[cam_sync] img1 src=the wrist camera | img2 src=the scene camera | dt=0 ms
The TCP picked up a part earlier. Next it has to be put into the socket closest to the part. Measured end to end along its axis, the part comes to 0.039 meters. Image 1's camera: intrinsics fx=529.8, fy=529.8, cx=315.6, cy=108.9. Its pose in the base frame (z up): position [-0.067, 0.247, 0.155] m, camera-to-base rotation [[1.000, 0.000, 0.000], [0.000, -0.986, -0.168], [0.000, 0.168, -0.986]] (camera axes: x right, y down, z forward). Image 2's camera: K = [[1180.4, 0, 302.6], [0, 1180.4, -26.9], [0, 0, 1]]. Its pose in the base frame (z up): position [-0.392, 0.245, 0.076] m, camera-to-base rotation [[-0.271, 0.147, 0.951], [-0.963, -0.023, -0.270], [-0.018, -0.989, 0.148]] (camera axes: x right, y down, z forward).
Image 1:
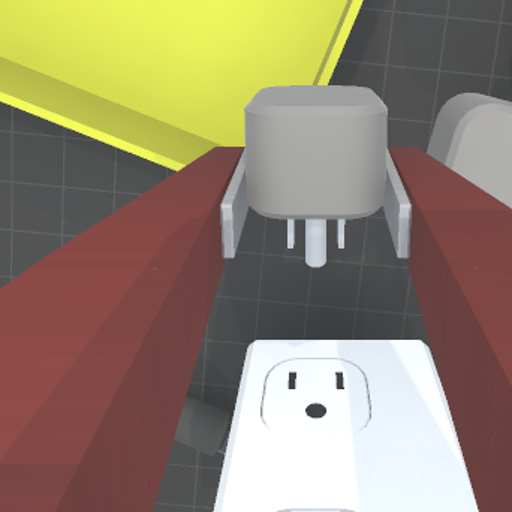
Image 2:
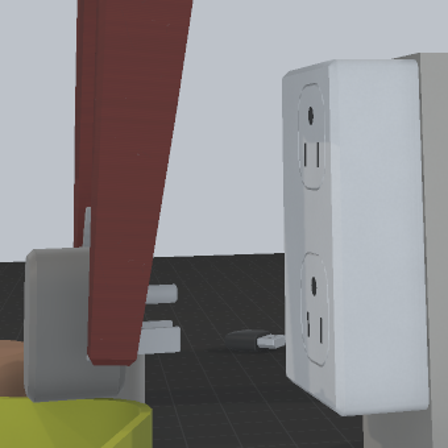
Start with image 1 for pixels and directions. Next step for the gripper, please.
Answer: It's lined up and straight, so slide it straight in.
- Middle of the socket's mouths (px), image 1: (315, 394)
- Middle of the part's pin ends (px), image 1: (315, 252)
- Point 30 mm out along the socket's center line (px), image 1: (315, 285)
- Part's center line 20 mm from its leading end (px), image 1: (315, 174)
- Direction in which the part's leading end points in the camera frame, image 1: [0.00, 0.99, 0.17]
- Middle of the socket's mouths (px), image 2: (314, 308)
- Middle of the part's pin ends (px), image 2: (176, 315)
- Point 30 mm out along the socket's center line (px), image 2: (208, 314)
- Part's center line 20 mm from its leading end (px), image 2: (101, 319)
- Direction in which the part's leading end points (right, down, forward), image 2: [0.96, 0.02, 0.27]
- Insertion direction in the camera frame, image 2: [0.96, 0.02, 0.27]
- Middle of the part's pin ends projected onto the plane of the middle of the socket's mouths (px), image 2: (314, 308)
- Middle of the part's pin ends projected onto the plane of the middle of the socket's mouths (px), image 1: (315, 394)
